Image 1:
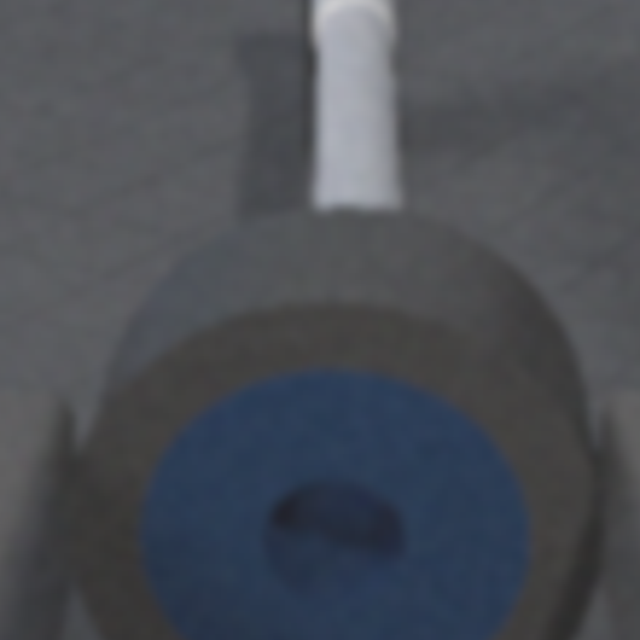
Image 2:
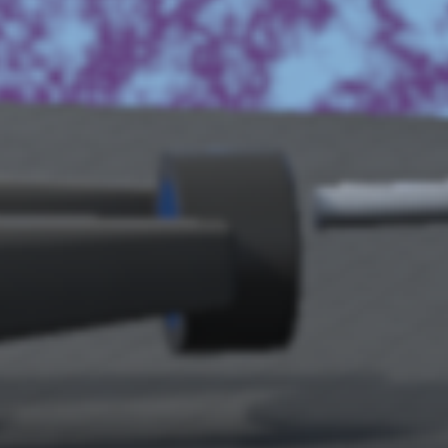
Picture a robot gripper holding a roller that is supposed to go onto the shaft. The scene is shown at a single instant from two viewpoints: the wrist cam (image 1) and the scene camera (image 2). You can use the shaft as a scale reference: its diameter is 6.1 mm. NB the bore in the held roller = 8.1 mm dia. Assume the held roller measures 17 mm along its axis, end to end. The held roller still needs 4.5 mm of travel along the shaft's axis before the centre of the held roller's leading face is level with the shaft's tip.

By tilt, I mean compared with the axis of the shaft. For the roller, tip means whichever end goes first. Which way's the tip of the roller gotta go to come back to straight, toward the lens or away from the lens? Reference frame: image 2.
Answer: Away
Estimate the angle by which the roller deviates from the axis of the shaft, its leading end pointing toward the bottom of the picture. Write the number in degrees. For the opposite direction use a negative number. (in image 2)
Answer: 0.4
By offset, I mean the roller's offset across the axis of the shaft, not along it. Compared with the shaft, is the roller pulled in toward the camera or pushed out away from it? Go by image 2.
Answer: Pushed out
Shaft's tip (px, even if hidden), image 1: (360, 309)
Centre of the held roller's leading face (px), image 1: (346, 422)
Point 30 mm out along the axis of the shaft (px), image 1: (365, 519)
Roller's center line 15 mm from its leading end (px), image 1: (336, 528)
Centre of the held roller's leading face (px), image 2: (284, 249)
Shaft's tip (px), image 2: (315, 209)
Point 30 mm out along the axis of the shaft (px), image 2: (110, 217)
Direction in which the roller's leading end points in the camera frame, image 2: [0.98, -0.05, 0.20]
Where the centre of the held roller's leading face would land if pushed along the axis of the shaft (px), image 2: (314, 248)
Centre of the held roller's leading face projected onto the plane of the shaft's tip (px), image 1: (346, 393)
